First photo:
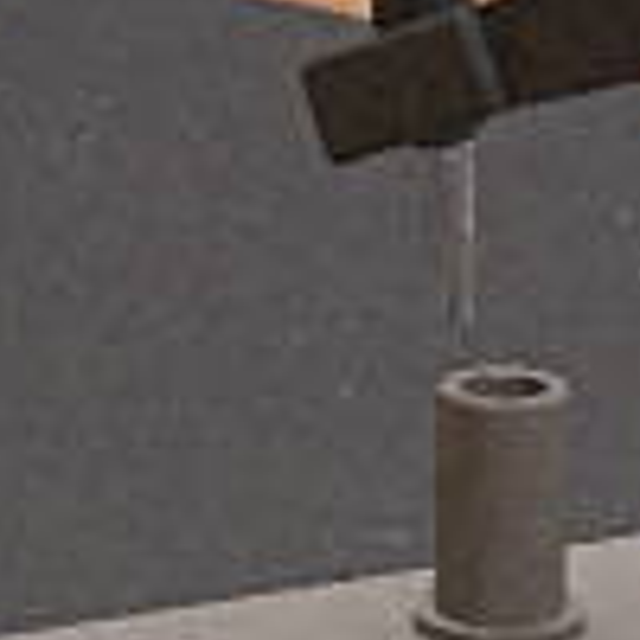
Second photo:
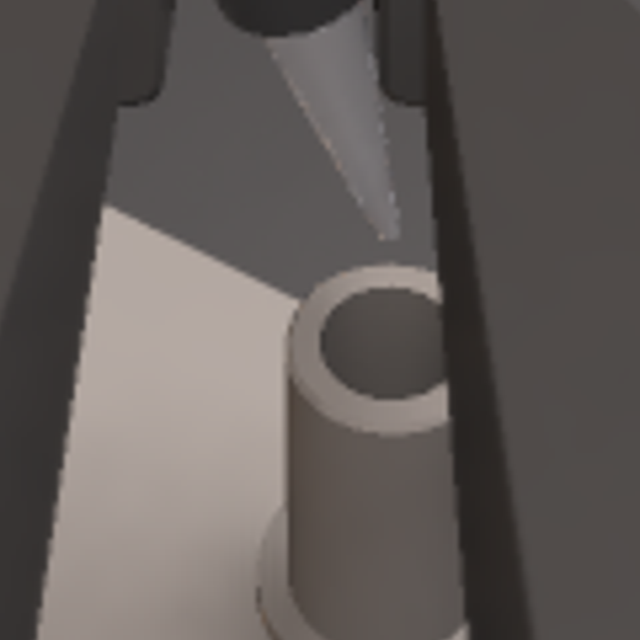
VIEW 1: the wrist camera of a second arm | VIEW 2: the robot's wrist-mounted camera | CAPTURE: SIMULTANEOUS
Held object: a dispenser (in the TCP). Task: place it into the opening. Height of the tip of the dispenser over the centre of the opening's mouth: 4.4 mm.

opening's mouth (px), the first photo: x=504, y=385
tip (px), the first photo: x=461, y=333
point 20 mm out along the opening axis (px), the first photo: x=508, y=177
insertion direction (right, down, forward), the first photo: [-0.03, 0.95, 0.30]
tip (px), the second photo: x=388, y=232
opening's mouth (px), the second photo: x=390, y=342
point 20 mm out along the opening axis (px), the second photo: x=395, y=103
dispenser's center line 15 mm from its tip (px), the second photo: x=327, y=60
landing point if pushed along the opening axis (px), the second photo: x=387, y=281
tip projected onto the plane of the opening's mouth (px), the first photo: x=460, y=378
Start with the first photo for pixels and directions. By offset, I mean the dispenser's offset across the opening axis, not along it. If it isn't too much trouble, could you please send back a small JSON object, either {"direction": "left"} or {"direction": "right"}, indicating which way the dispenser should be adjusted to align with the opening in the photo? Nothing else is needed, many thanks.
{"direction": "right"}
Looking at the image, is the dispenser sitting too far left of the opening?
Yes
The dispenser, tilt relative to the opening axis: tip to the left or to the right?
right
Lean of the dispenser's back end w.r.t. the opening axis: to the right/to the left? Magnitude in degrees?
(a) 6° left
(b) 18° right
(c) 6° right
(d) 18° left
a
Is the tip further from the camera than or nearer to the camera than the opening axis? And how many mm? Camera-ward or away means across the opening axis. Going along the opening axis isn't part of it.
further, 2.3 mm
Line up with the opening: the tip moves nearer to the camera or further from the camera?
nearer
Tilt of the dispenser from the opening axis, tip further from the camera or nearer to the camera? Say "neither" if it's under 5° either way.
further
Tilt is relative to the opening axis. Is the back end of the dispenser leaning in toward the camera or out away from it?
toward
